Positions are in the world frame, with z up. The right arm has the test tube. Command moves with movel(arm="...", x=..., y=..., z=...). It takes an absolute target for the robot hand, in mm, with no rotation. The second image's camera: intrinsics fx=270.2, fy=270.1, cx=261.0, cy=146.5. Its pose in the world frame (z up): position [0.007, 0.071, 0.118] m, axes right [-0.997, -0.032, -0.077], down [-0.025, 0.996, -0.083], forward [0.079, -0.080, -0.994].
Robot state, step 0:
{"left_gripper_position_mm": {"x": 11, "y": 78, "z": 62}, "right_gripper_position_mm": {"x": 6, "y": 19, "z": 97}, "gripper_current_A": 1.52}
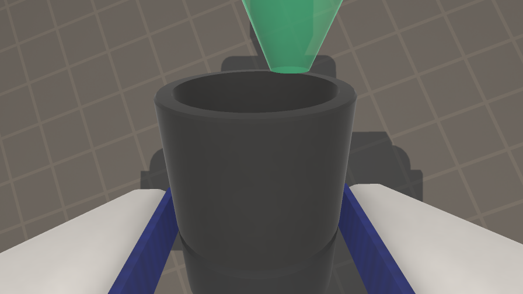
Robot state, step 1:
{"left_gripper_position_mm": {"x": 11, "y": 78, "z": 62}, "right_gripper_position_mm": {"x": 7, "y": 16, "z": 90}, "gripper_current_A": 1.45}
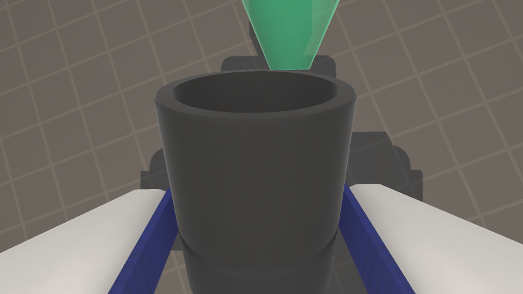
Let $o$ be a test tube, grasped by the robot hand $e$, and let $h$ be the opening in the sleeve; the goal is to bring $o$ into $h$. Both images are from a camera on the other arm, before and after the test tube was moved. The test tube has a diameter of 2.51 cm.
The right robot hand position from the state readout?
{"x": 7, "y": 16, "z": 90}

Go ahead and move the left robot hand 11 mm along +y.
movel(arm="left", x=11, y=89, z=62)

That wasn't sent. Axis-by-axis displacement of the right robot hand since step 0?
{"x": 1, "y": -3, "z": -7}
